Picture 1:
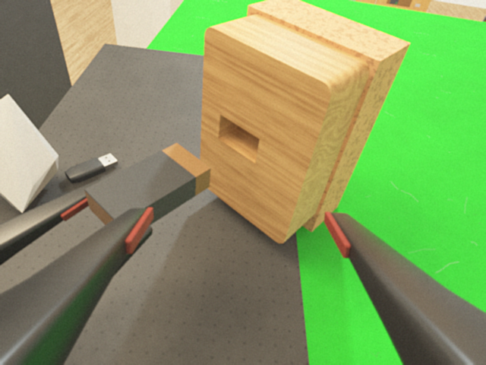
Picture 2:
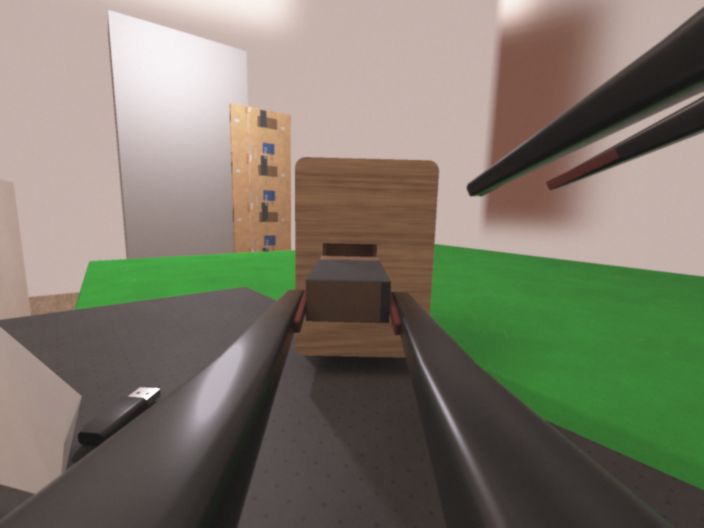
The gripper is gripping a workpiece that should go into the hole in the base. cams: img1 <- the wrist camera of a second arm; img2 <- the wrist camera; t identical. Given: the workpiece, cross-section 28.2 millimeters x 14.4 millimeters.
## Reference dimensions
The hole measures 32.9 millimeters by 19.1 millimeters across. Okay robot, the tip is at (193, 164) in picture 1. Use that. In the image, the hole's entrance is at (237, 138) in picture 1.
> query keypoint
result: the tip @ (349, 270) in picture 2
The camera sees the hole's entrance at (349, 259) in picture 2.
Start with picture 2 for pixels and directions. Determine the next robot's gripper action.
It's lined up and straight, so push it straight in.
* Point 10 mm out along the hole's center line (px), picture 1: (226, 145)
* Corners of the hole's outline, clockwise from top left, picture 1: (220, 114), (259, 139), (255, 163), (218, 138)
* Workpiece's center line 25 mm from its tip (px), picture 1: (157, 184)
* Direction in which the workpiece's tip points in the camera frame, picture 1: [0.67, -0.46, 0.58]
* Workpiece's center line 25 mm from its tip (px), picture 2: (348, 281)
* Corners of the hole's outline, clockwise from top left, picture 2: (322, 243), (377, 244), (375, 275), (322, 274)
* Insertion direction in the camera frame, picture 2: [-0.01, -0.16, 0.99]
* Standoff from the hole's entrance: 37 mm
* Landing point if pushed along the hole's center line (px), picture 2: (349, 259)
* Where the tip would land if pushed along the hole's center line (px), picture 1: (237, 139)
